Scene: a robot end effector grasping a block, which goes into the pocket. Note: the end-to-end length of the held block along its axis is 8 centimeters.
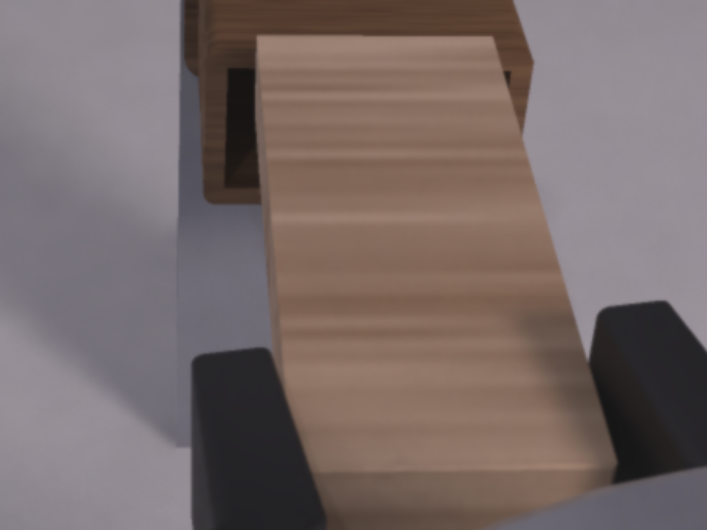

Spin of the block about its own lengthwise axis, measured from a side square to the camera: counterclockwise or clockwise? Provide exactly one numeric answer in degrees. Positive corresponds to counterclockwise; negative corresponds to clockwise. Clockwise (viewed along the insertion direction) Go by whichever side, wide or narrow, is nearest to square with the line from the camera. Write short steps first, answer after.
Across its tip, its midline runs from (255, 73) to (487, 73)
Square to the camera, that would run from (257, 95) to (487, 51)
So it's rolled about 12° clockwise
Answer: -12
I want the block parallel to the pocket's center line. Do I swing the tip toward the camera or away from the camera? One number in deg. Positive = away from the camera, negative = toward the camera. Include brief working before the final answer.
If it were straight, the block would be seen about 31° from end-on
It's seen about 31° from end-on
Its tail end leans 31 - 31 = 0°
Answer: 0
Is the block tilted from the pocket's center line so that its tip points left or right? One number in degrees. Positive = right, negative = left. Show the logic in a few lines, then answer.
Tip at (372, 73)
50 mm back along its center line: (415, 314)
If it were straight, that would be at (418, 314)
The difference has a component of 3.7 px left
At about 9.57 px/mm, that's 3.7 / 9.57 = 0.4 mm
Its tail end leans asin(0.4 / 50) = 0° that way
Answer: 0
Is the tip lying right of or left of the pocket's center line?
right
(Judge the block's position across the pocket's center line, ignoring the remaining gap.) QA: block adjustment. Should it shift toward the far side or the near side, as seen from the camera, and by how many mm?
Far side, 10.1 mm
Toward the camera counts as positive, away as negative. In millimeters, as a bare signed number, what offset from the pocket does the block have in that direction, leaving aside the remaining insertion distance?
10.1
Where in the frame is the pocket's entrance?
(364, 130)
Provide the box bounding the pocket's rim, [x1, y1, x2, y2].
[224, 68, 511, 189]
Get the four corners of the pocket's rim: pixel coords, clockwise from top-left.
(227, 68), (511, 71), (494, 189), (224, 187)
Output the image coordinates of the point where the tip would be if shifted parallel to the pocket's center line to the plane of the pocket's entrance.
(369, 61)
